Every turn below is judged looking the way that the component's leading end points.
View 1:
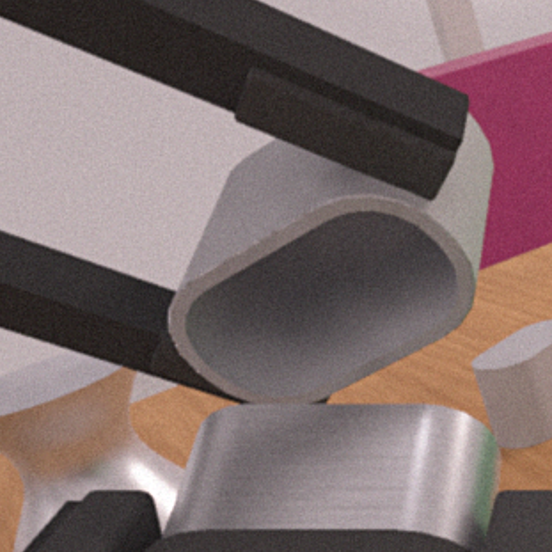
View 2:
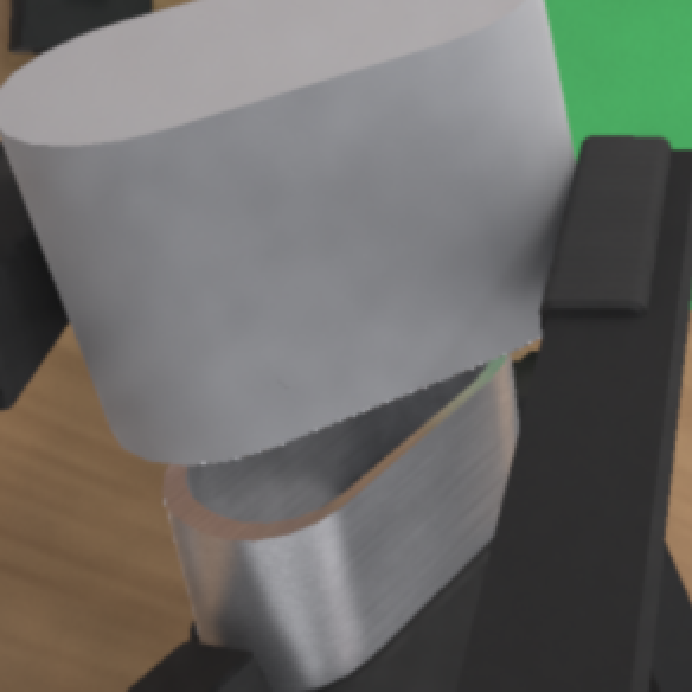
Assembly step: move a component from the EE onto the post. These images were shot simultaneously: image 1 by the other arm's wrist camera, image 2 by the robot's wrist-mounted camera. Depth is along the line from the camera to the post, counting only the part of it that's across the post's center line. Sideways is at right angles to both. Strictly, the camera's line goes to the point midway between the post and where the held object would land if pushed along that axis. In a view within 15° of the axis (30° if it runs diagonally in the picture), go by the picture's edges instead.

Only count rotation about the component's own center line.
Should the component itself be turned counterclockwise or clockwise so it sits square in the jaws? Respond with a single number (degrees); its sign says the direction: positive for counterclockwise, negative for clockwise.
-30
